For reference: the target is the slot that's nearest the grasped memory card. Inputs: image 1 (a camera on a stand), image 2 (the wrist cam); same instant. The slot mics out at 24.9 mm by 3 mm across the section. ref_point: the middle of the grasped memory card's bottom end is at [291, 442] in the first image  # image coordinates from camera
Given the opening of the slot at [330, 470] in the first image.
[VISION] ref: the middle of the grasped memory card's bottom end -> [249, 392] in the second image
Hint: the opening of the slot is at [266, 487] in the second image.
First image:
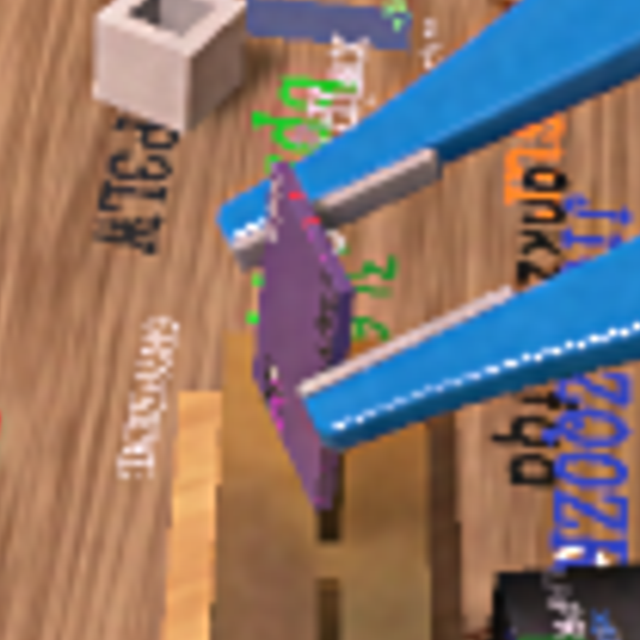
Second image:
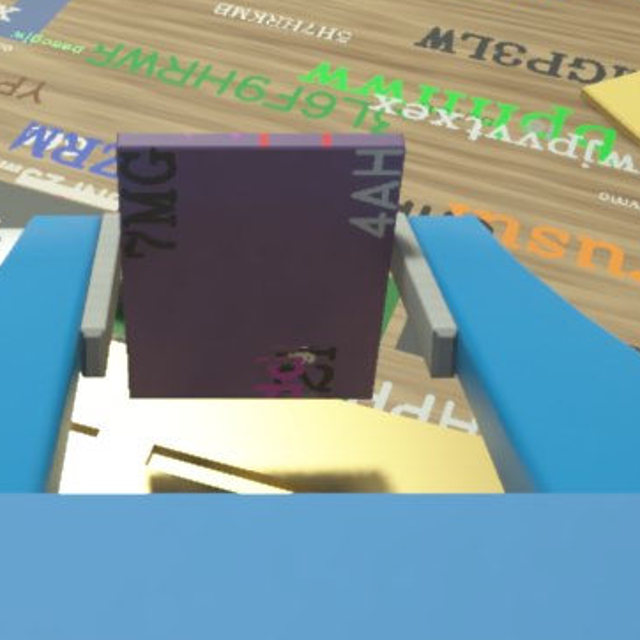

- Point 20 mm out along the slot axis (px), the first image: [342, 339]
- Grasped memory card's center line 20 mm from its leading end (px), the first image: [304, 308]
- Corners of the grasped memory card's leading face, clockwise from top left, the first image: [251, 377], [268, 374], [331, 510], [314, 513]
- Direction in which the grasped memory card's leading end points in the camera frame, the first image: [-0.07, 0.85, 0.52]
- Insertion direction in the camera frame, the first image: [-0.05, 0.85, 0.52]
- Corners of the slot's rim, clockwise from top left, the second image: [153, 443], [393, 509], [386, 533], [143, 465]
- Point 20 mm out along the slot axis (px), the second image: [274, 346]
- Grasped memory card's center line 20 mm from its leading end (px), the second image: [256, 244]
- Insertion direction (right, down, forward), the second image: [0.00, 0.77, 0.63]
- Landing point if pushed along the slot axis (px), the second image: [247, 439]
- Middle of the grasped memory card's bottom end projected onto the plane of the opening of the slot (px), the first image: [287, 488]

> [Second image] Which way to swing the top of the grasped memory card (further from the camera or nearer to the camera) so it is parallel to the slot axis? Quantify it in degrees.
1° further

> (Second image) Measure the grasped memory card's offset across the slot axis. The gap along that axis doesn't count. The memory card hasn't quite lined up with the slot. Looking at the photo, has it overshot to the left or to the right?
It has overshot to the left.

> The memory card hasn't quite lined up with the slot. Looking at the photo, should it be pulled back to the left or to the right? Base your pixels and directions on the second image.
It should be pulled back to the right.

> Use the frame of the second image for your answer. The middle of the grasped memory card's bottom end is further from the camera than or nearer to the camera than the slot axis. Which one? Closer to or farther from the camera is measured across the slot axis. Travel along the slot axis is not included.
Further

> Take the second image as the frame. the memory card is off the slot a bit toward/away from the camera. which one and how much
away, 5.8 mm

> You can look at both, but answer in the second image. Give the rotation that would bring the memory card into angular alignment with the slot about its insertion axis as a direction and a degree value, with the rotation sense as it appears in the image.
clockwise 19 deg

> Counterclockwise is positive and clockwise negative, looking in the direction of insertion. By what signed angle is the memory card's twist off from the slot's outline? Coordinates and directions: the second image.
+19°

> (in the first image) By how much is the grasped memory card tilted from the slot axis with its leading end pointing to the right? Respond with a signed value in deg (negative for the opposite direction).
-1
